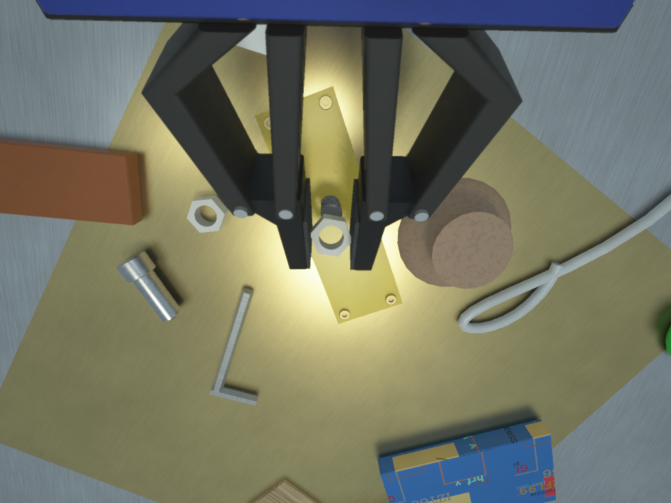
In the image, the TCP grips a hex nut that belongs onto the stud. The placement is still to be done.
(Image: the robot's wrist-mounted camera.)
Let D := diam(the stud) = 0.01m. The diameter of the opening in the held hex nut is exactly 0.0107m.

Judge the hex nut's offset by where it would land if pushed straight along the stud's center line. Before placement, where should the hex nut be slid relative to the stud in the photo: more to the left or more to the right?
It should be slid more to the right.
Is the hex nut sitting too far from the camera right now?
Yes
